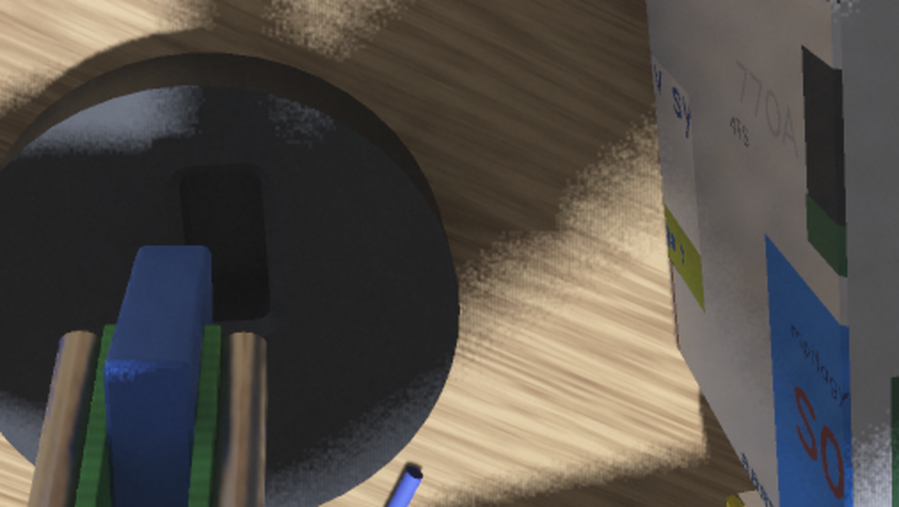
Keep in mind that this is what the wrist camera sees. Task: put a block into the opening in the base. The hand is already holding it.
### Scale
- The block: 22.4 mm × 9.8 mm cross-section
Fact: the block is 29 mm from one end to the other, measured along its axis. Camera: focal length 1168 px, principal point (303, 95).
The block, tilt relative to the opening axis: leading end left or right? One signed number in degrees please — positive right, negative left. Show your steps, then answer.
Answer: Leading end at (176, 318)
20 mm back along its center line: (159, 404)
If it were straight, that would be at (161, 408)
The difference has a component of 2.6 px left
At about 8.44 px/mm, that's 2.6 / 8.44 = 0.3 mm
Its back end leans asin(0.3 / 20) = 1° that way, so its leading end points right
=> 1
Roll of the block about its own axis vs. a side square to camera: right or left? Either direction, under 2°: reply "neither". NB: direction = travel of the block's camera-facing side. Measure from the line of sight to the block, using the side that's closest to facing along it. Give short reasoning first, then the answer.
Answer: Across its leading end, its midline runs from (145, 318) to (208, 318)
Square to the camera, that would run from (145, 312) to (208, 324)
So it's rolled about 12° left
=> Left
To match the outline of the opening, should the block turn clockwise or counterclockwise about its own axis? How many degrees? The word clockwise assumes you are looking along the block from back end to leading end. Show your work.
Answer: Across its leading end, its midline runs from (145, 318) to (208, 318)
Matched to the opening, that would run from (145, 319) to (208, 316)
So it's rolled about 4° clockwise
=> 4° counterclockwise
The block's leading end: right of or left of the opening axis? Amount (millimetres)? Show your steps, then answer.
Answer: Leading end at (176, 318), opening at (225, 254)
Gap along the axis ≈ 11.7 mm
Pushed straight in, it lands at (184, 274)
Its miss has a component of 38.0 px left
Scale that way ≈ 6.96 px/mm
Offset = 38.0 / 6.96 = 5.5 mm
=> 5.5 mm left
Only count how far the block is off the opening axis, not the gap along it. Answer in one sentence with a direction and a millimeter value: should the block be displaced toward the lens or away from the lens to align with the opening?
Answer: It should be displaced 4.1 mm toward the lens.
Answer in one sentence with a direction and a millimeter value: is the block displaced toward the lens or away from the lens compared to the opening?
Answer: It is displaced 4.1 mm away from the lens.
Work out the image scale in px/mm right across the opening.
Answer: 7.0
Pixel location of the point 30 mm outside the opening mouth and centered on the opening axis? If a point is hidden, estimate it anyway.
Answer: (212, 376)
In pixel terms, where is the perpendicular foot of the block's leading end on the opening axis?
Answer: (220, 296)
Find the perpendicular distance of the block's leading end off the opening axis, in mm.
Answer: 6.8
